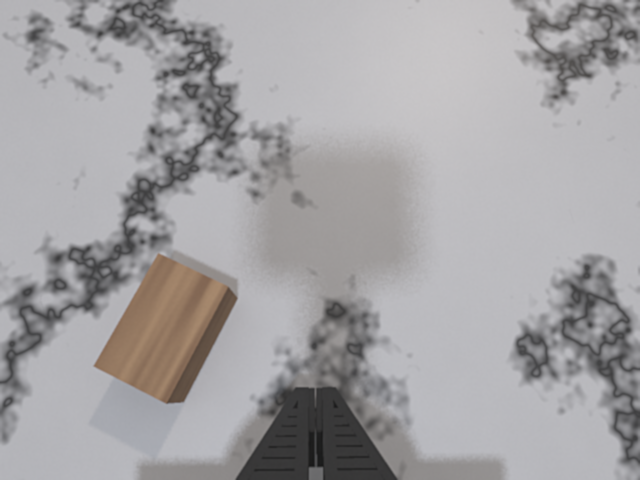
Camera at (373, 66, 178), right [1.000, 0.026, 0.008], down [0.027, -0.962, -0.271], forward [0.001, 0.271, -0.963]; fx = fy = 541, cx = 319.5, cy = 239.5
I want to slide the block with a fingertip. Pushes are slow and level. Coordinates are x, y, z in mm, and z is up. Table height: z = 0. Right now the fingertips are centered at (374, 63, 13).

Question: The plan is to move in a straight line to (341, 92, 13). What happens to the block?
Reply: It slides, and turns counterclockwise by about 15° (seen from above).
